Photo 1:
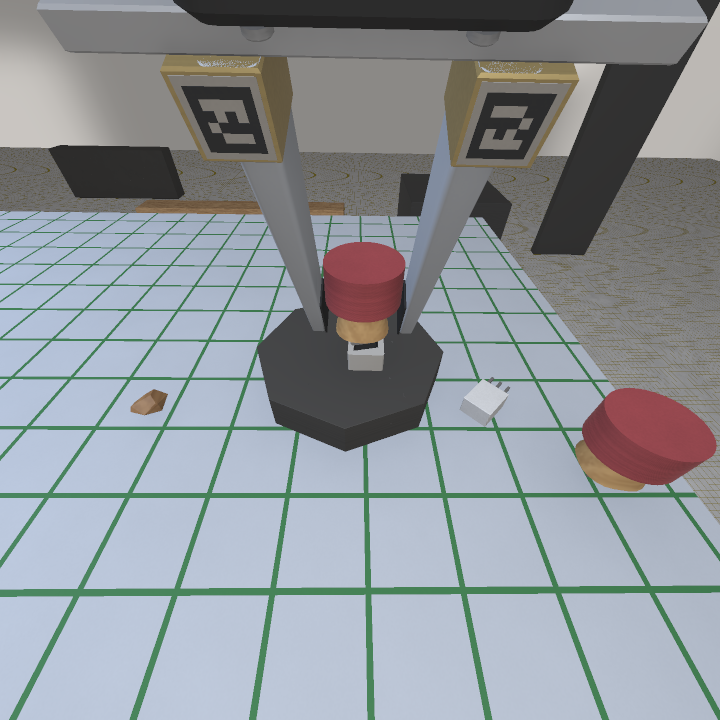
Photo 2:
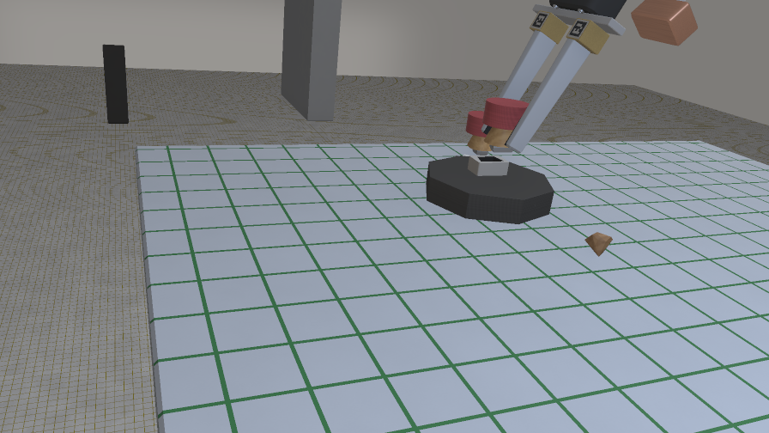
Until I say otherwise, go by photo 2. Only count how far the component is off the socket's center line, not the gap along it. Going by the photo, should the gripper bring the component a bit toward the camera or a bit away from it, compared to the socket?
A bit toward the camera, 2.0 mm.
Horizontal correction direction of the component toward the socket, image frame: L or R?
L
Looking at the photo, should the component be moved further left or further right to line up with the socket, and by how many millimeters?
Further left, 7.6 mm
